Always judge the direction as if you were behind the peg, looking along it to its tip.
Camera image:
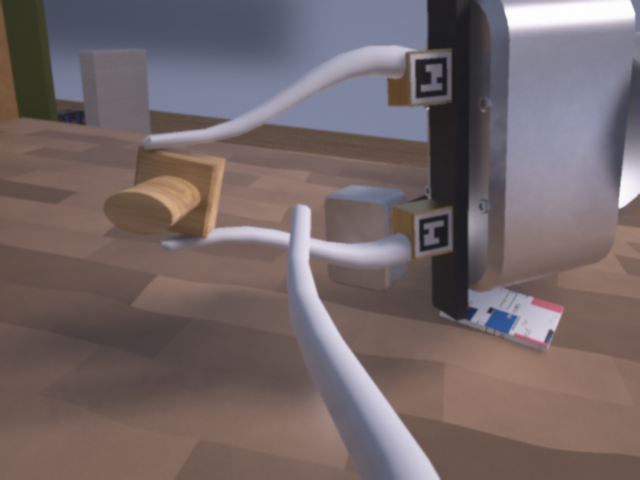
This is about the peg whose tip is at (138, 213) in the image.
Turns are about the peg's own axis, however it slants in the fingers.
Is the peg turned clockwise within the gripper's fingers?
no
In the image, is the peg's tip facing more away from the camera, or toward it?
toward
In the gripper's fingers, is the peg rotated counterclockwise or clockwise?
counterclockwise
